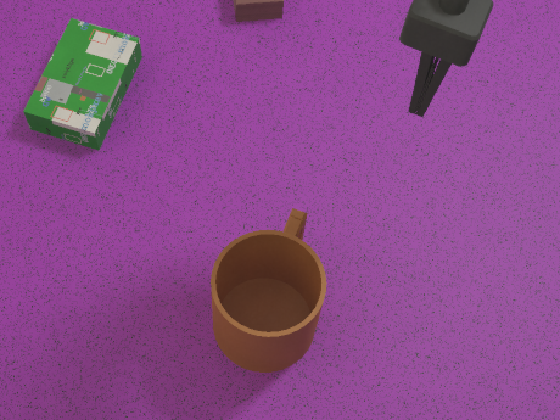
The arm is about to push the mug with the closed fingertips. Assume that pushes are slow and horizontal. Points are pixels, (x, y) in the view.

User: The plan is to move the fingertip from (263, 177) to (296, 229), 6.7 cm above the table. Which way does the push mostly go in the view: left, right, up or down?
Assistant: down

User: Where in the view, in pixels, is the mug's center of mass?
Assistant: (268, 300)

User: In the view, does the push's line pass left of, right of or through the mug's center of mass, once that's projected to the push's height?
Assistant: Right of it

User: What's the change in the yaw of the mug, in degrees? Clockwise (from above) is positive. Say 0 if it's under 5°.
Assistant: 13
